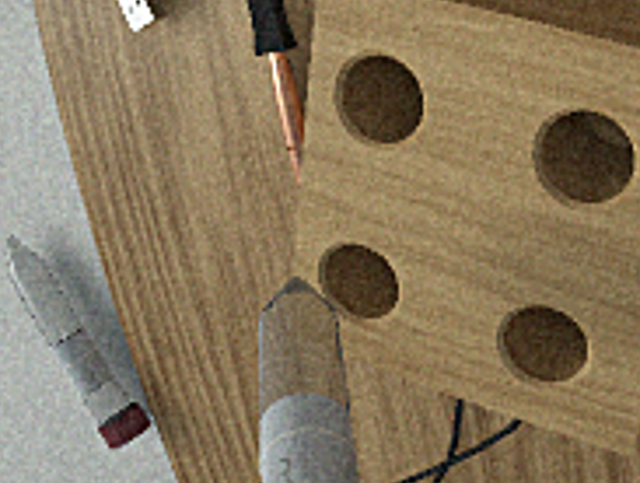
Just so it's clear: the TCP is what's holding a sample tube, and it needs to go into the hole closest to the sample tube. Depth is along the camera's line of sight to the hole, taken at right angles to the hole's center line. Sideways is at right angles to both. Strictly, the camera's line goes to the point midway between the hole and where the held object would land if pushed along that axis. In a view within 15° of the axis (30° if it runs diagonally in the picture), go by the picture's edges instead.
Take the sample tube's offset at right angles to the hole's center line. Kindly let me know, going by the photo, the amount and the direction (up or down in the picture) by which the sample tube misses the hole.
Up, 8 mm

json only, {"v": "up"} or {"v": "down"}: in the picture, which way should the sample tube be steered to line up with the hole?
{"v": "down"}
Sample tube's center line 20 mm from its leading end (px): (300, 352)
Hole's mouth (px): (358, 284)
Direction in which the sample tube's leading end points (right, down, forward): [-0.21, -0.43, 0.88]

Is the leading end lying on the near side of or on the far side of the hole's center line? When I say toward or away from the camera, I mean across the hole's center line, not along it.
Near side

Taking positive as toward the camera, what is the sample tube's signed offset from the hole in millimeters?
+7 mm

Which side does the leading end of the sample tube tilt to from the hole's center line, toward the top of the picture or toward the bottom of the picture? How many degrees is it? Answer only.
28° up
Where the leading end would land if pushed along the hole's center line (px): (351, 238)

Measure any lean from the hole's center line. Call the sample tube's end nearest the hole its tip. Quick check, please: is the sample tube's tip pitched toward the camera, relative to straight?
No

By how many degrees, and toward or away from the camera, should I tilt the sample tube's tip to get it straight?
19 degrees, toward the camera.
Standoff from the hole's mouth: 22 mm
